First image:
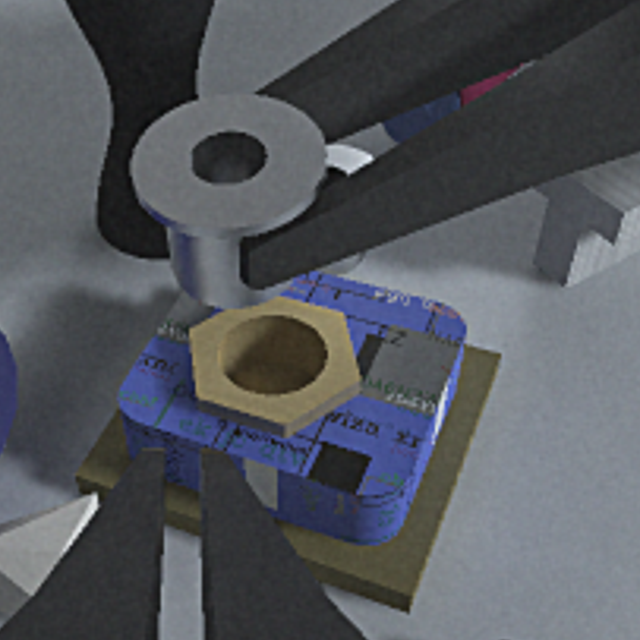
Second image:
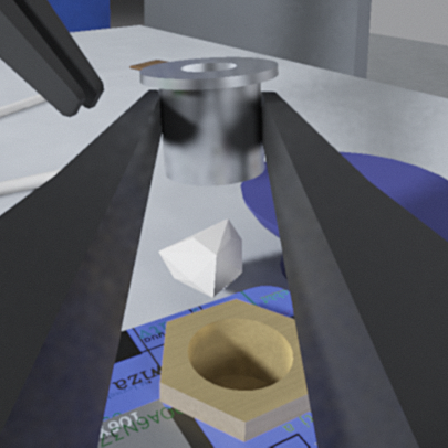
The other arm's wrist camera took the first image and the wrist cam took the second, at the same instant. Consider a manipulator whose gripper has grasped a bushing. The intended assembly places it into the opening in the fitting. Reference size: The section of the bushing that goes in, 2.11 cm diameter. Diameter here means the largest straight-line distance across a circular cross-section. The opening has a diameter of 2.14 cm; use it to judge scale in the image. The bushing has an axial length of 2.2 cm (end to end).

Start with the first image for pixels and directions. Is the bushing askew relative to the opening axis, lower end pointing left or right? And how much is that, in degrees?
right, 1.2°
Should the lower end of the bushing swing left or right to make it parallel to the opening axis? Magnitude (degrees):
left, 1.2°
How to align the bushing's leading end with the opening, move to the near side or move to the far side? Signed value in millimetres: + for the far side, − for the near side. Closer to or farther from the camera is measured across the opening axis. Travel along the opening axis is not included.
+11.0
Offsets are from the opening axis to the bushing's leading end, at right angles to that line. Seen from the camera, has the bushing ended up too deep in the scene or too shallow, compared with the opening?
Too shallow
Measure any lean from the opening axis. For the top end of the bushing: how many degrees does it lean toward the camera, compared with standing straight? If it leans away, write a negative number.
+5.7°
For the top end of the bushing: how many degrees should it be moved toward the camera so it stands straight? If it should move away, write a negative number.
-5.7°
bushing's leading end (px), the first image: (236, 258)
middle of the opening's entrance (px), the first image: (272, 353)
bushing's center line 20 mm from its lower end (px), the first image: (228, 166)
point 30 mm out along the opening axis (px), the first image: (270, 236)
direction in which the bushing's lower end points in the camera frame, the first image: [0.12, 0.58, 0.81]
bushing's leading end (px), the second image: (214, 168)
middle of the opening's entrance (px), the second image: (239, 351)
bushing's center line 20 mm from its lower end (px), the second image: (209, 75)
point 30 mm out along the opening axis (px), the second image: (243, 215)
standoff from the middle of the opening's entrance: 35.0 mm
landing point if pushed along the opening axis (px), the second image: (212, 316)
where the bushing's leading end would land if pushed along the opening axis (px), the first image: (243, 397)
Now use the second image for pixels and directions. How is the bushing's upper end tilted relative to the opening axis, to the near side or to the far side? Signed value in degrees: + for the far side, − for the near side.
+4.1
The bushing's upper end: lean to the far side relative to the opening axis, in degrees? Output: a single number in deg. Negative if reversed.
+4.1
